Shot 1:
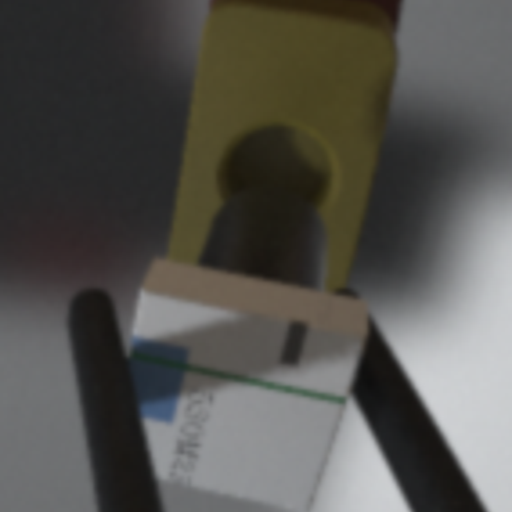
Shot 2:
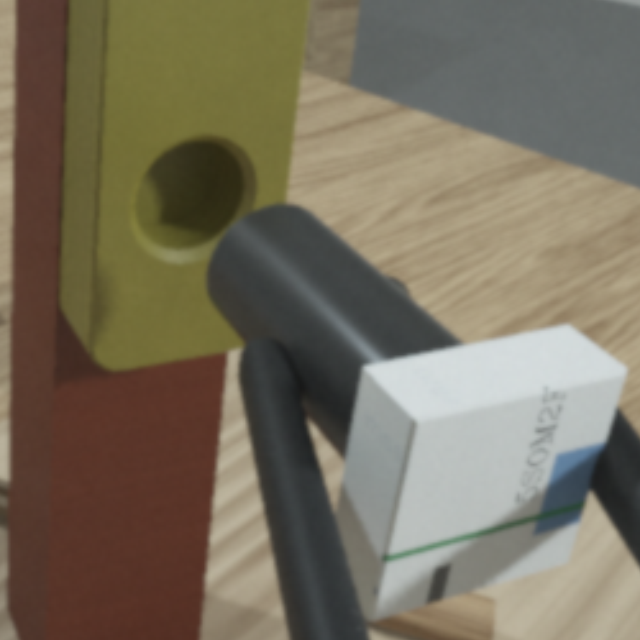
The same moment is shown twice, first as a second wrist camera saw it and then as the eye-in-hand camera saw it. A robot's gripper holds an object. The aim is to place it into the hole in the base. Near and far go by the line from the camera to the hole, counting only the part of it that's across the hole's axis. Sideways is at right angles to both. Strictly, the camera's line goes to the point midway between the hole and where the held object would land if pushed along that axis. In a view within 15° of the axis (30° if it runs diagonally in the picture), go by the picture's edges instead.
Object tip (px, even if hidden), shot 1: [268, 238]
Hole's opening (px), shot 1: [278, 179]
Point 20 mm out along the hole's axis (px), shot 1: [272, 217]
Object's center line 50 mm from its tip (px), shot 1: [240, 366]
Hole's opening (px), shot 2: [194, 200]
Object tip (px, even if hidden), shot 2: [262, 258]
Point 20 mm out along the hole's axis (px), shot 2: [240, 243]
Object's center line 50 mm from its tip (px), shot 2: [438, 437]
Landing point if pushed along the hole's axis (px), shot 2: [195, 195]
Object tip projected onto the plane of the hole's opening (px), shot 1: [277, 183]

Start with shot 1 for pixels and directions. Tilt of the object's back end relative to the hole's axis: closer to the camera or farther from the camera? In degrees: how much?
Closer, 3°

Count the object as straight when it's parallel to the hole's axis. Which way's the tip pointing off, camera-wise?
Away from the camera.

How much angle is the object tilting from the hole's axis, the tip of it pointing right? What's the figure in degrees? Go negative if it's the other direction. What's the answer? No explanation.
+1

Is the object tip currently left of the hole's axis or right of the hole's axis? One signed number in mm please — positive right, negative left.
-0.1

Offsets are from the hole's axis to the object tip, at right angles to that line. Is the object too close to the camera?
No.
